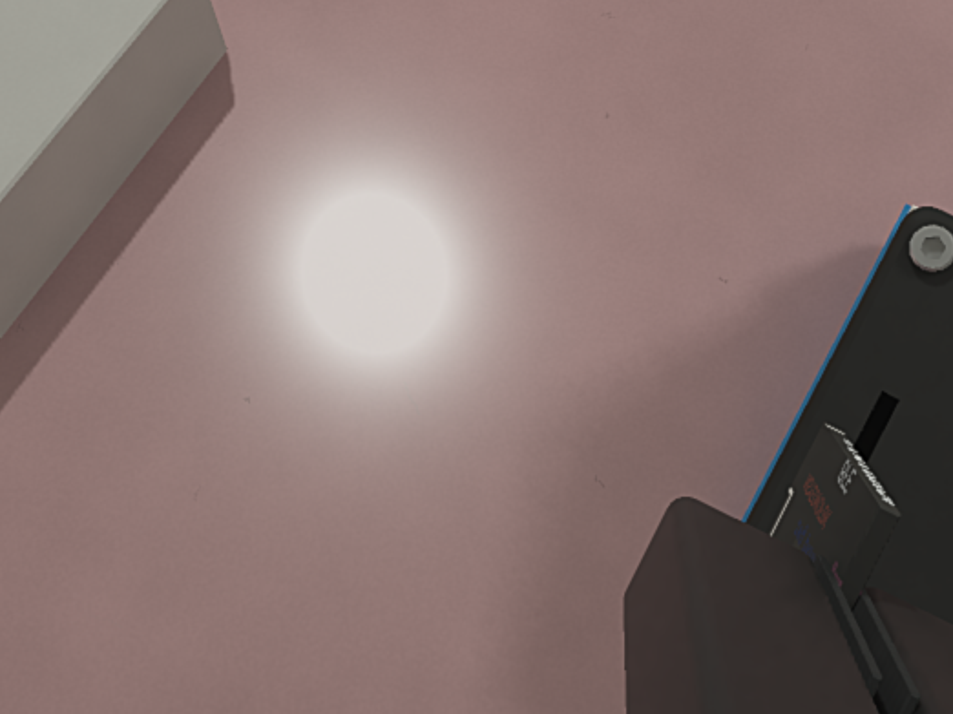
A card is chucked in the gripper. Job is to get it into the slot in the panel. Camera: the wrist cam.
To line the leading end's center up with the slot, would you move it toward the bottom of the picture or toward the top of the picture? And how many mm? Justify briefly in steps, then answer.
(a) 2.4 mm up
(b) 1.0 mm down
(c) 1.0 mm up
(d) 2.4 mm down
Leading end at (781, 527), slot at (848, 477)
Gap along the axis ≈ 43.8 mm
Pushed straight in, it lands at (809, 495)
Its miss has a component of 18.7 px toward the bottom of the picture
Scale that way ≈ 7.67 px/mm
Offset = 18.7 / 7.67 = 2.4 mm
Final answer: a
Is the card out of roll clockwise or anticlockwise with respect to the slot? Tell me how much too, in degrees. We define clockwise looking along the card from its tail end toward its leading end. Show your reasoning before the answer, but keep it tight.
Across its leading end, its midline runs from (729, 629) to (832, 425)
Matched to the slot, that would run from (728, 628) to (834, 426)
So it's rolled about 1° anticlockwise
Final answer: 1° anticlockwise
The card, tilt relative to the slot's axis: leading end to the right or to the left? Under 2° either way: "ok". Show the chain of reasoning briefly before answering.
Leading end at (781, 527)
10 mm back along its center line: (792, 556)
If it were straight, that would be at (772, 537)
The difference has a component of 19.8 px to the right
At about 10.21 px/mm, that's 19.8 / 10.21 = 1.9 mm
Its tail end leans asin(1.9 / 10) = 11° that way, so its leading end points to the left
Final answer: left
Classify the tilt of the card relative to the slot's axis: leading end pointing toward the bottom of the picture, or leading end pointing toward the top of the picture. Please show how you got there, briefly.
Leading end at (781, 527)
10 mm back along its center line: (792, 556)
If it were straight, that would be at (772, 537)
The difference has a component of 19.5 px toward the bottom of the picture
At about 10.49 px/mm, that's 19.5 / 10.49 = 1.9 mm
Its tail end leans asin(1.9 / 10) = 11° that way, so its leading end points toward the top of the picture
Final answer: up
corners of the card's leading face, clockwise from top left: (823, 421), (841, 429), (738, 633), (720, 624)
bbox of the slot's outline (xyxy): [797, 390, 899, 564]
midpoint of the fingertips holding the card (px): (807, 622)
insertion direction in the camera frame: [0.18, 0.15, 0.97]
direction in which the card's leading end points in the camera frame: [-0.01, -0.03, 1.00]
